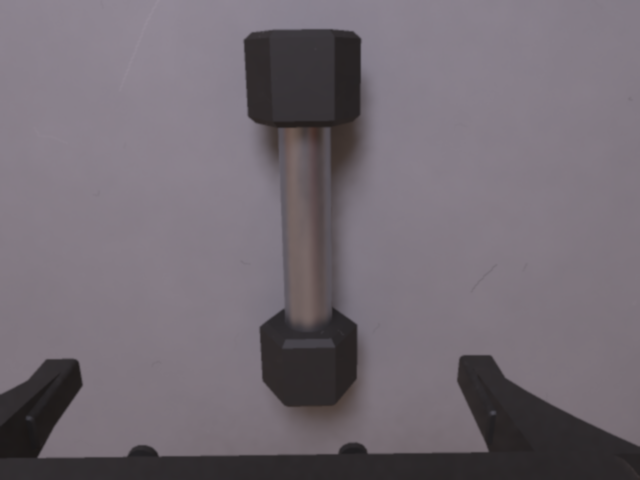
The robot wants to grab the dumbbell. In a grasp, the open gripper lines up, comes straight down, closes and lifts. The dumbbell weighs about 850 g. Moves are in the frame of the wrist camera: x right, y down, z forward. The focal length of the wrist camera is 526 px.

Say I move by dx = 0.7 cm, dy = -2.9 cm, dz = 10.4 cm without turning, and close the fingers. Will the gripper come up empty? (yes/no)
yes
